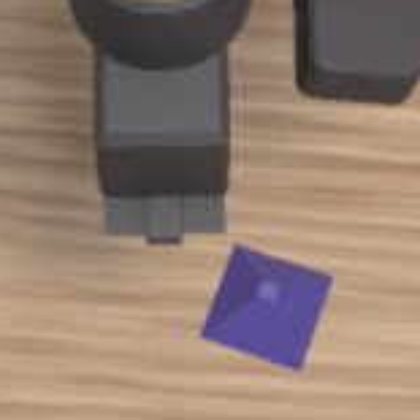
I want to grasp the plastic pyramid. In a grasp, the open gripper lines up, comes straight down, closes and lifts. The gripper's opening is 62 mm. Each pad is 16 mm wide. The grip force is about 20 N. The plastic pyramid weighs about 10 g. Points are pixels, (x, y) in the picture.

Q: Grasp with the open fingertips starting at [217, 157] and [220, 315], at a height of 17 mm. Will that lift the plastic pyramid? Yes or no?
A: No
